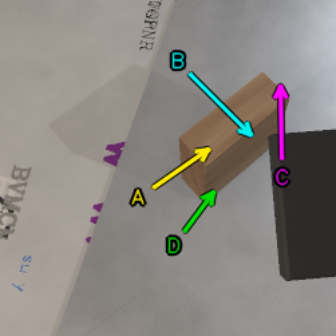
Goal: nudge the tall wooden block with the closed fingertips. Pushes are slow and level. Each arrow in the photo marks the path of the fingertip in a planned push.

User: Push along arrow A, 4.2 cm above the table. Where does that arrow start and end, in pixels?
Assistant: From (154, 187) to (208, 149)

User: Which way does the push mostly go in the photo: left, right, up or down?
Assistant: right

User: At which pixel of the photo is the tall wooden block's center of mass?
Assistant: (232, 140)

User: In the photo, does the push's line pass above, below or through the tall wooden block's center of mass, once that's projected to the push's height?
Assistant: Through it

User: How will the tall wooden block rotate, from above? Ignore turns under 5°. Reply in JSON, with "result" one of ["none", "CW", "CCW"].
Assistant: {"result": "none"}
